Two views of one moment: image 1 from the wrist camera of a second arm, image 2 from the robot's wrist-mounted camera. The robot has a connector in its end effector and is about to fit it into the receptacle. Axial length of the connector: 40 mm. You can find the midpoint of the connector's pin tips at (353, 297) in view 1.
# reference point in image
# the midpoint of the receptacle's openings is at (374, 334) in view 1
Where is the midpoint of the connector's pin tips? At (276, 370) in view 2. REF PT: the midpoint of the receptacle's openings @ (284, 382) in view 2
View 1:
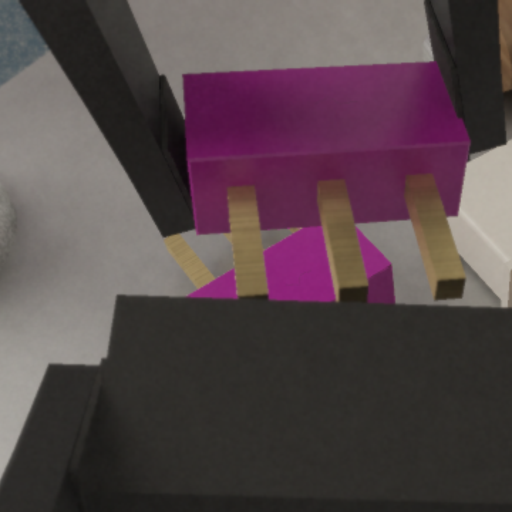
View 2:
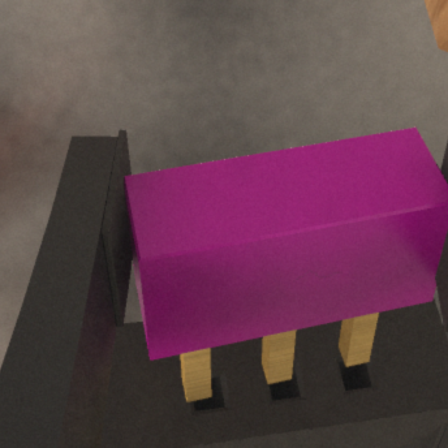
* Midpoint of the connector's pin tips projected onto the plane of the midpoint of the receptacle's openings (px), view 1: (352, 334)
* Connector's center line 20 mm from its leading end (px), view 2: (281, 289)
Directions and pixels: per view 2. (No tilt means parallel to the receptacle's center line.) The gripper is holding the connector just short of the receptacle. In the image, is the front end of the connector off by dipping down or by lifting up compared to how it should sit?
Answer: down
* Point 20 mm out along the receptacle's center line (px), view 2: (322, 333)
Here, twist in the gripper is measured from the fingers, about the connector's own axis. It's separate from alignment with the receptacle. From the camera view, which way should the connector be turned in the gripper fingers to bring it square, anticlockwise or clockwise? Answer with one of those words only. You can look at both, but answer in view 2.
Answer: clockwise
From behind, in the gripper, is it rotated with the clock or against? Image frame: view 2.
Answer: against
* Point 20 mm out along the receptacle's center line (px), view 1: (375, 196)
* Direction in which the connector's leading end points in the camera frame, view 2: [-0.02, 0.73, 0.68]
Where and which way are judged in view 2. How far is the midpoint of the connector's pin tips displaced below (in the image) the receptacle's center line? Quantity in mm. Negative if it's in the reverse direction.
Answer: +0.2
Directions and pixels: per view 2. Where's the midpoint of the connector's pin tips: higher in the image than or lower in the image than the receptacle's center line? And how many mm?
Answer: 0.2 mm lower
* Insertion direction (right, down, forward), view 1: [-0.02, 0.89, -0.45]
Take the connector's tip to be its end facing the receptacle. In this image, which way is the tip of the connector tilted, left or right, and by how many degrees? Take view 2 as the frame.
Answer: Right, 12 degrees
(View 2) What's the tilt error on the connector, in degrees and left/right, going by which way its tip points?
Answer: 12° right
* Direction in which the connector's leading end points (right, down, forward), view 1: [0.15, 0.76, -0.64]
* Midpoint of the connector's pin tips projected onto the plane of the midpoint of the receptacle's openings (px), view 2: (268, 382)
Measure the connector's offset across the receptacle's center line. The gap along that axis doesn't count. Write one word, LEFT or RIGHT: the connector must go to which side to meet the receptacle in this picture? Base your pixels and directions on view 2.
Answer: RIGHT
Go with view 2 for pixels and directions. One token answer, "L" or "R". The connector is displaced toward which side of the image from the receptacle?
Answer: L
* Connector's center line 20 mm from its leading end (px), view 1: (330, 190)
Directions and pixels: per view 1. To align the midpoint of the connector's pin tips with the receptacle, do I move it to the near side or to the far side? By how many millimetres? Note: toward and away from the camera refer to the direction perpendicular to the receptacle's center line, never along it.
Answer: 0.2 mm to the near side
